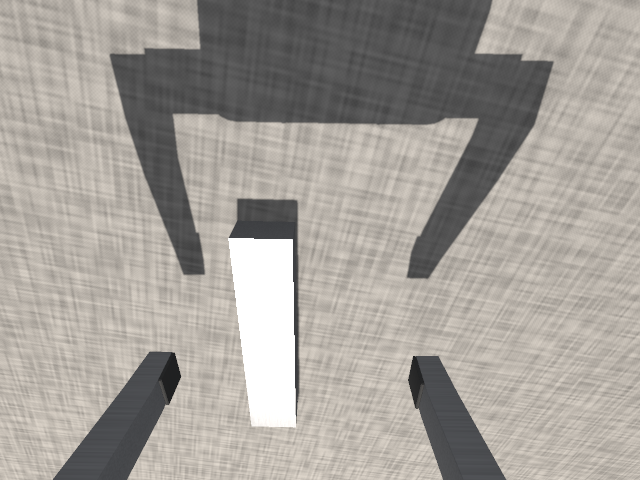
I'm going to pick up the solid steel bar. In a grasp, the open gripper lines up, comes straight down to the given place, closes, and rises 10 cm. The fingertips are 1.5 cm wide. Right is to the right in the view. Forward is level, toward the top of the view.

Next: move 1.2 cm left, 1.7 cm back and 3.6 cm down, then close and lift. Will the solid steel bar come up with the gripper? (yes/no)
yes
